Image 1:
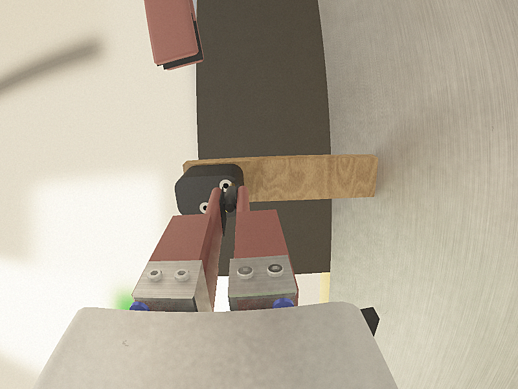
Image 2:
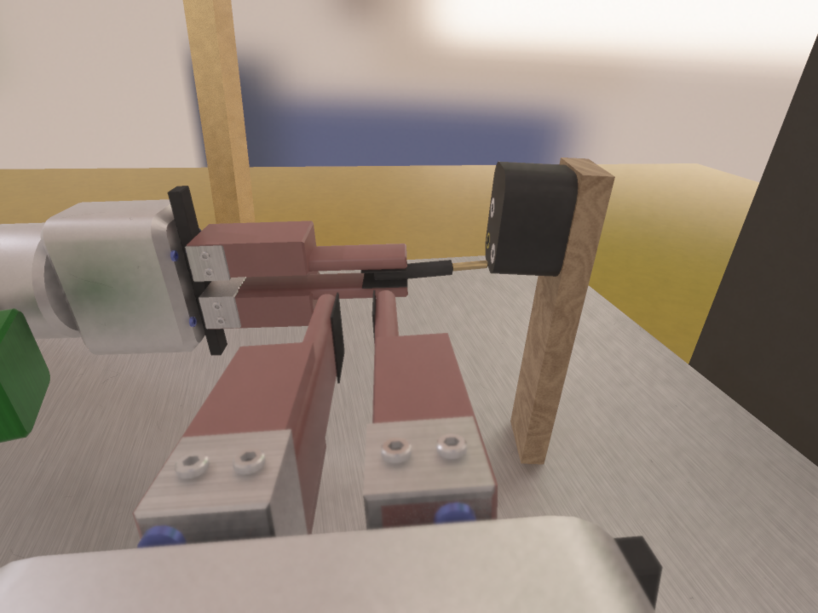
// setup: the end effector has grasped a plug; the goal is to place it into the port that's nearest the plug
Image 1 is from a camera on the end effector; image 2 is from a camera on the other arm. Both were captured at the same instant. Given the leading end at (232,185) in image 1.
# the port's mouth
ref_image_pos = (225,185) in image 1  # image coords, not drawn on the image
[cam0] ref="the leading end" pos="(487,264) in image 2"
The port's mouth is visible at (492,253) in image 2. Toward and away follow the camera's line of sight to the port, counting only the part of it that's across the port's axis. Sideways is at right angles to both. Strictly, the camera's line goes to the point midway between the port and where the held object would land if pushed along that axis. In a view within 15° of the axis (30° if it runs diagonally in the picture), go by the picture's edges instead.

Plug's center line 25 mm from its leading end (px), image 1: (231,193)
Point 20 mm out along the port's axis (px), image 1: (222,196)
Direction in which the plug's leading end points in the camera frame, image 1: [-0.07, -0.25, 0.97]
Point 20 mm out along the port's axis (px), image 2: (452,251)
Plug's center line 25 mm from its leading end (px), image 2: (437,268)
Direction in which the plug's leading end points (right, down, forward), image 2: [0.99, -0.10, 0.08]
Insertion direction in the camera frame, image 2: [1.00, 0.05, 0.01]
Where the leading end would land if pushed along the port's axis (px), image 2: (491,264)
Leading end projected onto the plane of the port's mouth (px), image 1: (232,184)
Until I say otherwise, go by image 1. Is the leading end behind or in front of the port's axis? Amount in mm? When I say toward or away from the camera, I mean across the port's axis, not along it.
3 mm in front
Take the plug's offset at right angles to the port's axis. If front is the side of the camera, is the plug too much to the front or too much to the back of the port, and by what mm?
Too much to the front, 3 mm.
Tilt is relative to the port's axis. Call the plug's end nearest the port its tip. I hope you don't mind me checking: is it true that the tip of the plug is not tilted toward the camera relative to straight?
Yes
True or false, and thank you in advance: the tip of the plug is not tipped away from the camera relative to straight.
False
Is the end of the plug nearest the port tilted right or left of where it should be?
left
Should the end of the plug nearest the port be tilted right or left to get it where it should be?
right
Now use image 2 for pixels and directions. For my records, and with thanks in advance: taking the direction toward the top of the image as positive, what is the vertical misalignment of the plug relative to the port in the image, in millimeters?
-5 mm
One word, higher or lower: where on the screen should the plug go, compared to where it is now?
higher
